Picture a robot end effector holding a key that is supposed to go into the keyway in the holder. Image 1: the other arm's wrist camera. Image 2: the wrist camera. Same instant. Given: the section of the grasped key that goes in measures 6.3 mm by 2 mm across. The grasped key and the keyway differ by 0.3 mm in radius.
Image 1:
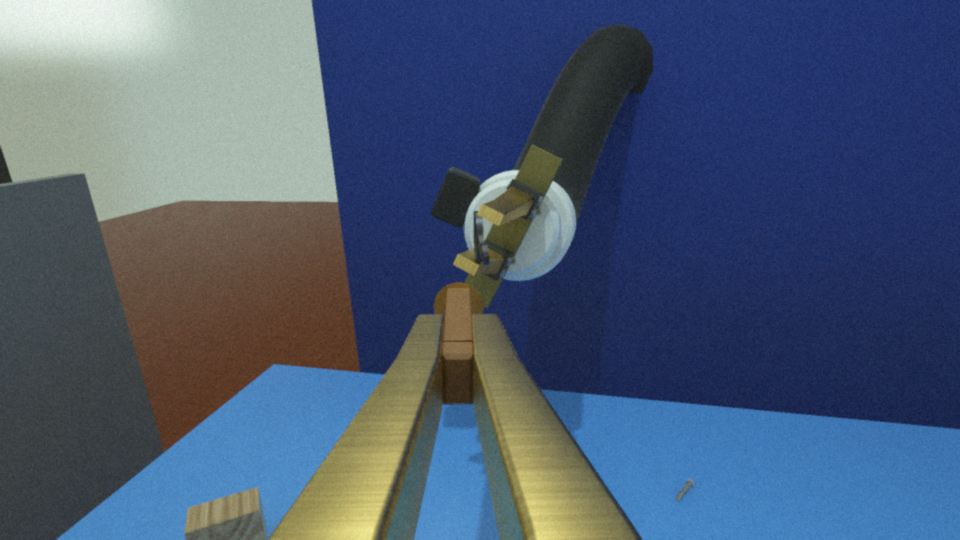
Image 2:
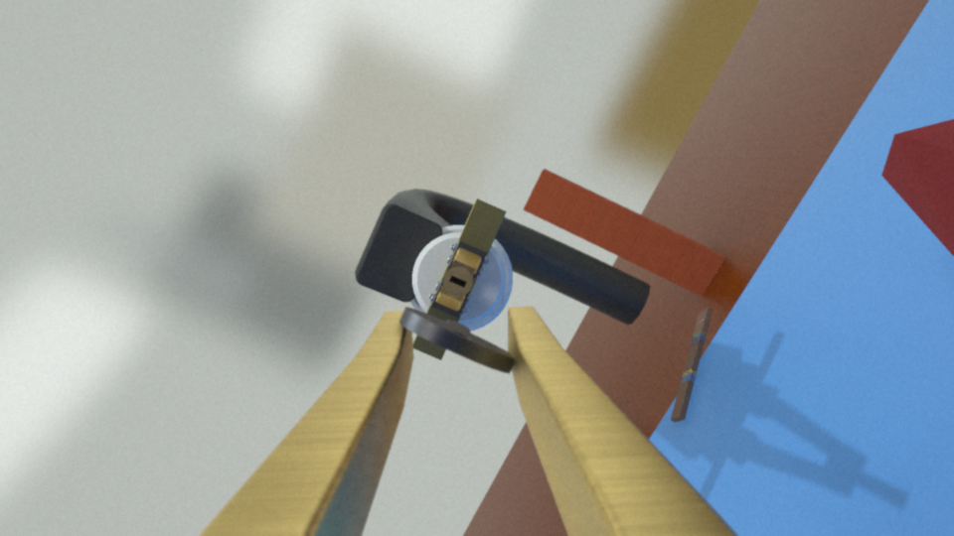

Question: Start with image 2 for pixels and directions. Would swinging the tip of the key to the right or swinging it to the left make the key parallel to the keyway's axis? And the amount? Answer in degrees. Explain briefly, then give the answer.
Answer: Tip at (456, 325)
50 mm back along its center line: (458, 342)
If it were straight, that would be at (453, 353)
The difference has a component of 5.0 px to the right
At about 5.55 px/mm, that's 5.0 / 5.55 = 0.9 mm
Its tail end leans asin(0.9 / 50) = 1° that way, so its tip points to the left
Answer: Right, 1 degree
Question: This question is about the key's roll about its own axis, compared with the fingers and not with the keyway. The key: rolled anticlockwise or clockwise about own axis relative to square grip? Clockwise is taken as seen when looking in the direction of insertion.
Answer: Clockwise
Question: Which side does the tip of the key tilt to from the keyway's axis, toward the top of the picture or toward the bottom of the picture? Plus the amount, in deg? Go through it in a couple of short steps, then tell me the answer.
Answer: Tip at (456, 325)
50 mm back along its center line: (458, 342)
If it were straight, that would be at (453, 353)
The difference has a component of 10.7 px toward the top of the picture
At about 5.55 px/mm, that's 10.7 / 5.55 = 1.9 mm
Its tail end leans asin(1.9 / 50) = 2° that way, so its tip points toward the bottom of the picture
Answer: Down, 2 degrees
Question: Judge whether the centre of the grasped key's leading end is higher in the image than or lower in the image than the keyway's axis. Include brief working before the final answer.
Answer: Tip at (456, 325), keyway at (457, 281)
Gap along the axis ≈ 69.0 mm
Pushed straight in, it lands at (458, 309)
Its miss has a component of 27.6 px toward the bottom of the picture
Scale that way ≈ 2.42 px/mm
Offset = 27.6 / 2.42 = 11.4 mm
Answer: Lower
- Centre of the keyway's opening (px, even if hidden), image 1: (458, 306)
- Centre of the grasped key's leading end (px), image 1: (487, 258)
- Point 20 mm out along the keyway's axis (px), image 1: (458, 283)
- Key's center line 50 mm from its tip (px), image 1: (477, 233)
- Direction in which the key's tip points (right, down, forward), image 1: [0.08, 0.26, -0.96]
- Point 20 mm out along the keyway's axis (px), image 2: (457, 282)
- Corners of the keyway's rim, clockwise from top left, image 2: (451, 275), (467, 281), (464, 287), (448, 281)
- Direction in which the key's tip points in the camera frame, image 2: [-0.05, 0.05, 1.00]
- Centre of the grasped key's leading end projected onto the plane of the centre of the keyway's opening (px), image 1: (500, 324)
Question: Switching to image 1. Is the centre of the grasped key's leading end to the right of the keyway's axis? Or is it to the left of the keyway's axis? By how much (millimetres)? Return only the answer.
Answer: Right, 9.9 mm
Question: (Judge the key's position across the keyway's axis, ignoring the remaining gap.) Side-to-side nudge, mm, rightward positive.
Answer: -9.9 mm
